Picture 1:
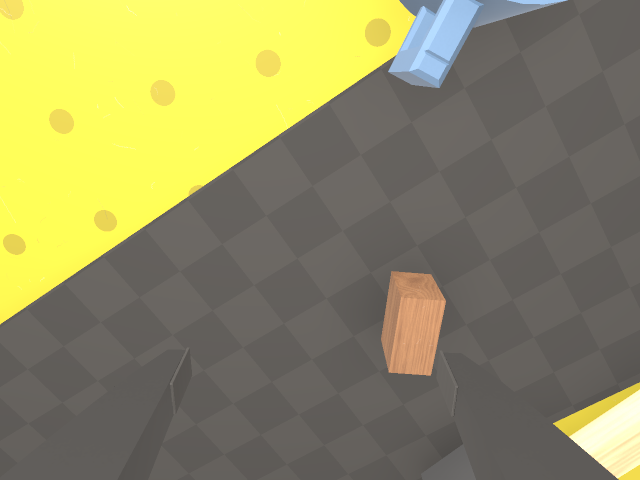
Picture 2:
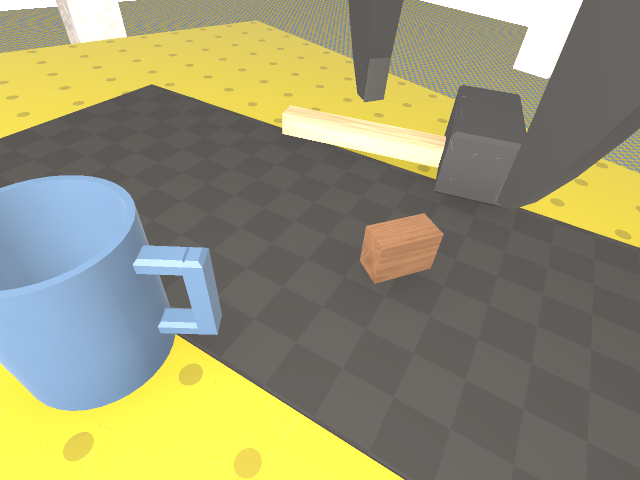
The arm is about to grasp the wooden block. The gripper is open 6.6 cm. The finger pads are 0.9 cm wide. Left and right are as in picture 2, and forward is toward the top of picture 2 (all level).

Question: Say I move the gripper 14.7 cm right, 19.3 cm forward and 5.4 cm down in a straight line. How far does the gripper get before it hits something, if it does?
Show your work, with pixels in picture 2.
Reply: Path of the gripper's tip: [428, 140] to [537, 98]
Height above the table: 12.8 cm to 7.3 cm
Nothing is in the way.
Answer: All the way
